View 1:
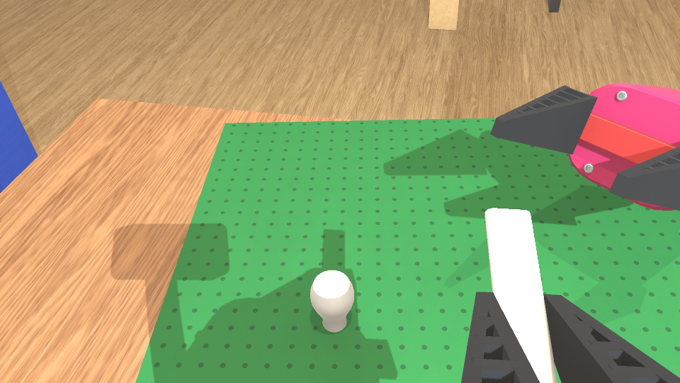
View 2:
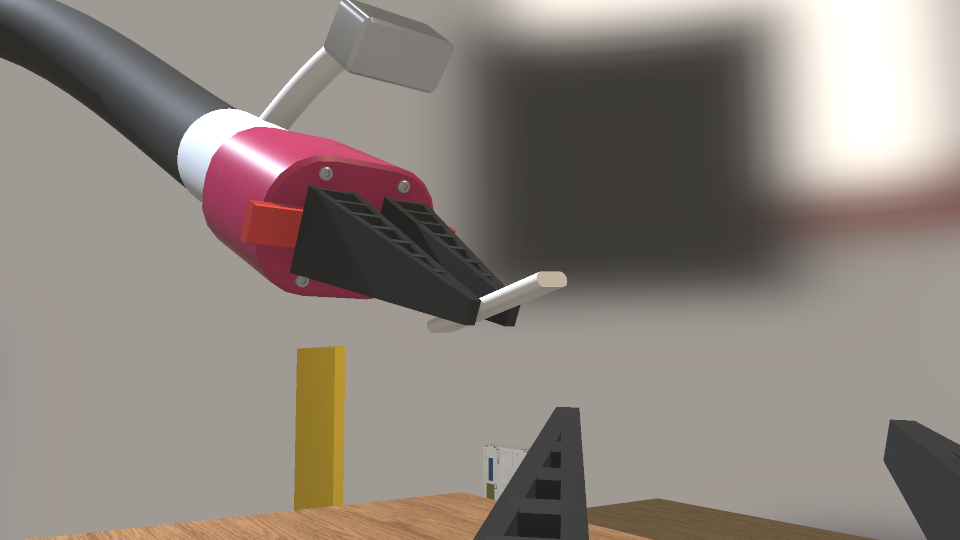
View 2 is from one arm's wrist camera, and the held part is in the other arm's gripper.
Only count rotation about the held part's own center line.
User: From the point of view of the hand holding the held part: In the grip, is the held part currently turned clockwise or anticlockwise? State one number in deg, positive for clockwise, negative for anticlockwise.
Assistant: 4

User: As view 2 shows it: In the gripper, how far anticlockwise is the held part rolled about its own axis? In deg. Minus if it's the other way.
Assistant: 4
